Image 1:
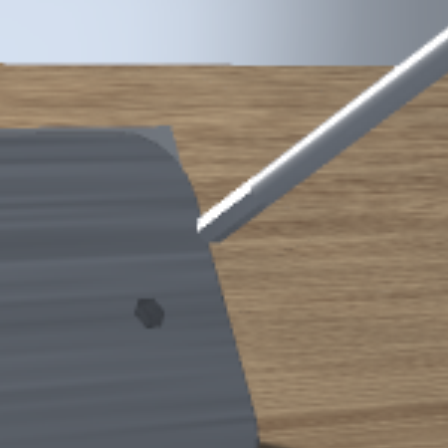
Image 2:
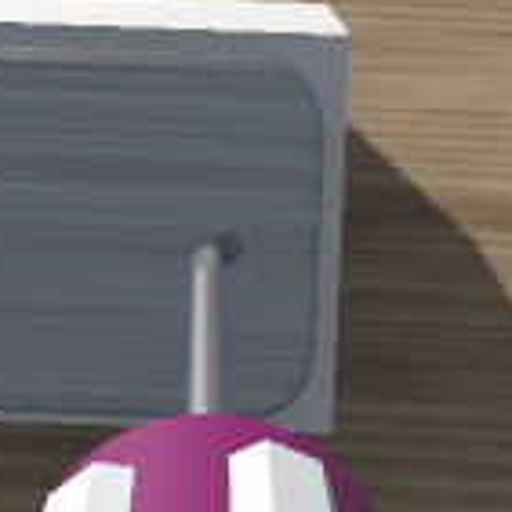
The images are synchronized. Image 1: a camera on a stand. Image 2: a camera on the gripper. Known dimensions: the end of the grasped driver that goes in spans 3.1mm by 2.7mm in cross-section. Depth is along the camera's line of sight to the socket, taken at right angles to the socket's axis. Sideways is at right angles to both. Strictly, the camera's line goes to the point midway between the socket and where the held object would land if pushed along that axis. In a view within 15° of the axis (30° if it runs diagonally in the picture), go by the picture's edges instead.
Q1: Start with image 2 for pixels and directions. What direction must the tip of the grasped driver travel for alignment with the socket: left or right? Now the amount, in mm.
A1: right, 2.1 mm

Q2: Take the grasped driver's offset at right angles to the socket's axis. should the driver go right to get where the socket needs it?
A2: yes

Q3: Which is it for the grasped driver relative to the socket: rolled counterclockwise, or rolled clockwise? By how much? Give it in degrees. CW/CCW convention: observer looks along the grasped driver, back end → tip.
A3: Can't tell exactly from this view: probably between 19.0 degrees clockwise and 9.0 degrees counterclockwise. A closer look or another angle would help.

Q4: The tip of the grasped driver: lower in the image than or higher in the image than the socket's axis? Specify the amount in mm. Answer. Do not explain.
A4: higher, 2.3 mm

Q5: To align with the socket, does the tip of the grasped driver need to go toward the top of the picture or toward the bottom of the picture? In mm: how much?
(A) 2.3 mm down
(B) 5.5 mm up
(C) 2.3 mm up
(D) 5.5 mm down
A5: A
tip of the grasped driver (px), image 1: (208, 231)
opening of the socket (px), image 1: (149, 313)
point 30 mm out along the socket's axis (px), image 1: (312, 193)
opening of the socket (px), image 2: (226, 248)
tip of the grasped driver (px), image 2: (207, 259)
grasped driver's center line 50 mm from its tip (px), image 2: (207, 403)
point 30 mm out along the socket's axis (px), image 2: (229, 315)
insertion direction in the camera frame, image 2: [0.00, -0.11, 0.99]
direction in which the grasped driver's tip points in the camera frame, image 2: [0.00, -0.10, 0.99]
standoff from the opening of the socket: 16.1 mm
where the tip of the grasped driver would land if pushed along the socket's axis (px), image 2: (208, 227)
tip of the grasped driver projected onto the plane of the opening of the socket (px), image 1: (126, 293)
